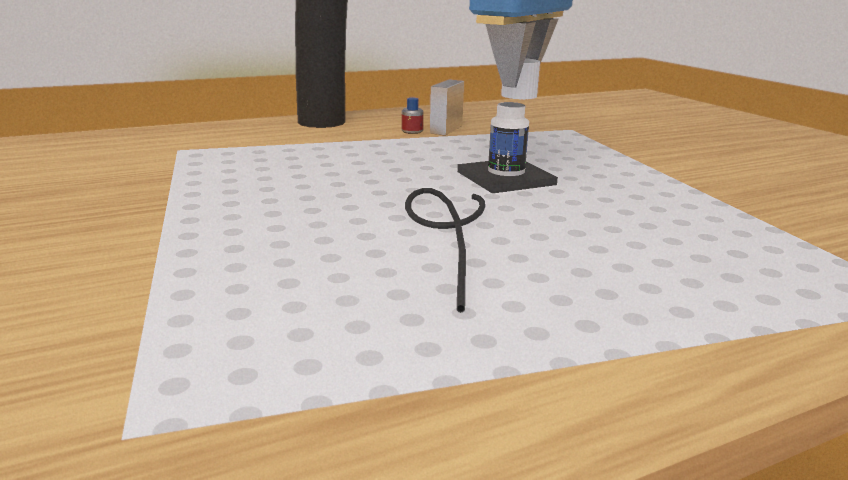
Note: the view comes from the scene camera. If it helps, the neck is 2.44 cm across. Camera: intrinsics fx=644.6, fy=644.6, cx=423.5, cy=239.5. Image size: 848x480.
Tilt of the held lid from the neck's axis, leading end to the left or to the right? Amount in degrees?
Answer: 0°
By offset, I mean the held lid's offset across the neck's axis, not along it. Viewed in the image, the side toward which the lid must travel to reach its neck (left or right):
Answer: Left
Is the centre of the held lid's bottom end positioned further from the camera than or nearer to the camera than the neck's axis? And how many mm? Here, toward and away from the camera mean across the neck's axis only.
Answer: Unclear from this view: probably between 3.0 mm nearer and 16.0 mm further. I'd look again from closer, or from another side.
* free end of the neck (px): [511, 104]
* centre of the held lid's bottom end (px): [519, 95]
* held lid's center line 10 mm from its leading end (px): [520, 84]
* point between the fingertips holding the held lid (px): [518, 84]
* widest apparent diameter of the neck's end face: 27 px
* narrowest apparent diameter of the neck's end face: 5 px
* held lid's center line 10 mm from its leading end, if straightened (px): [520, 84]
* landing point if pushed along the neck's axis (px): [518, 104]
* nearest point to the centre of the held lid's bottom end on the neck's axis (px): [512, 95]
